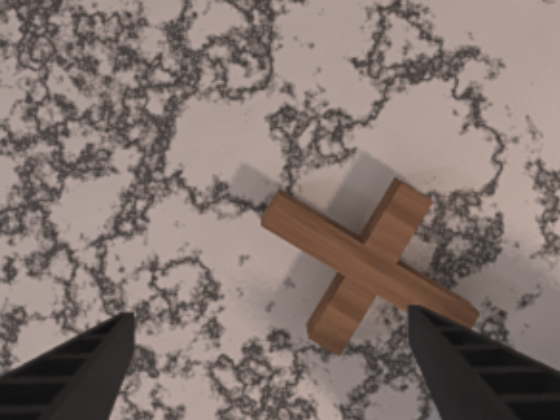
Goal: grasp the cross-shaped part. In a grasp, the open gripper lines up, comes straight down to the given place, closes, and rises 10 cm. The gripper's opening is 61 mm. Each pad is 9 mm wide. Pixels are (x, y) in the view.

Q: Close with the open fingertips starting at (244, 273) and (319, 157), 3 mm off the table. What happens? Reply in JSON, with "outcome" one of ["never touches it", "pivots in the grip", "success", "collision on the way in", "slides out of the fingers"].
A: {"outcome": "success"}
